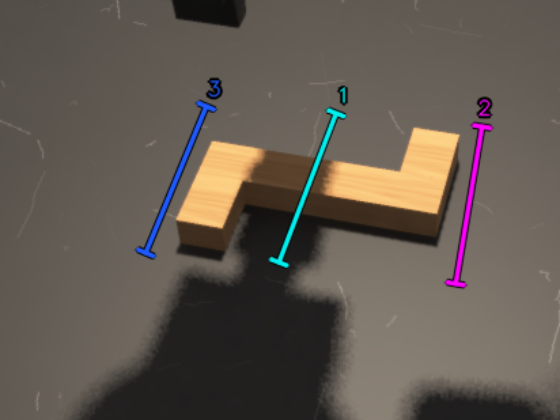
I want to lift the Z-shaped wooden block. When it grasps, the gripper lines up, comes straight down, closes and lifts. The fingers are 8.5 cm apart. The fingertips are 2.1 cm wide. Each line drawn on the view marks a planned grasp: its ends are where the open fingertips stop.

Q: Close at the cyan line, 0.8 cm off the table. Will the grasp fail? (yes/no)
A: no
